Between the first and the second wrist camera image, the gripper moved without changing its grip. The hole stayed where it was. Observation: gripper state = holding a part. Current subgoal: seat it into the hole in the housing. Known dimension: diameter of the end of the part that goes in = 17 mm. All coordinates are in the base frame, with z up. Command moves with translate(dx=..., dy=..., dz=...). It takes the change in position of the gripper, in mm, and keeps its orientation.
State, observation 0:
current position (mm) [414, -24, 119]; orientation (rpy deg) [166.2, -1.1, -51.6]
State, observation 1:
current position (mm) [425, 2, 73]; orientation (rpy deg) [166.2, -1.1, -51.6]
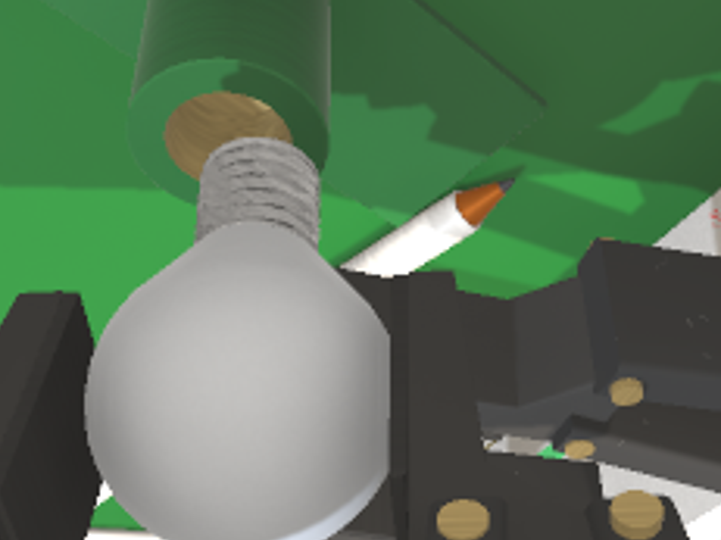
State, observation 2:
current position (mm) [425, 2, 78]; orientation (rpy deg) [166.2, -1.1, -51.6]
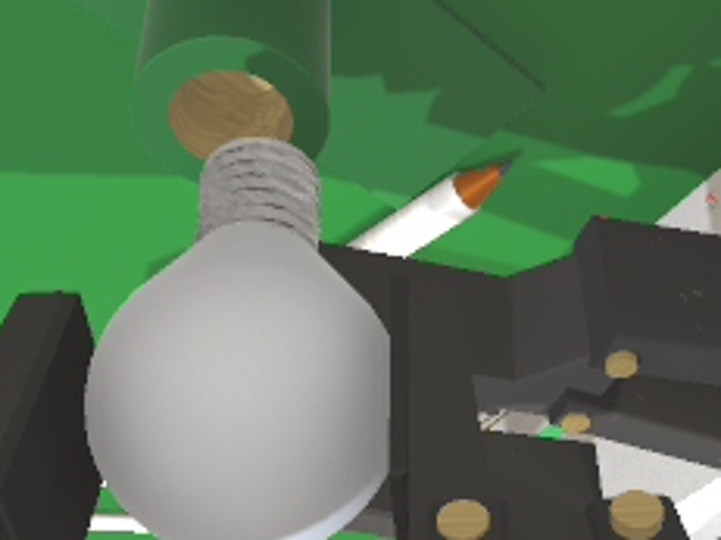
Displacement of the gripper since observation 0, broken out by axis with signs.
[11, 26, -41]
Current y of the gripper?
2 mm
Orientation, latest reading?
[166.2, -1.1, -51.6]
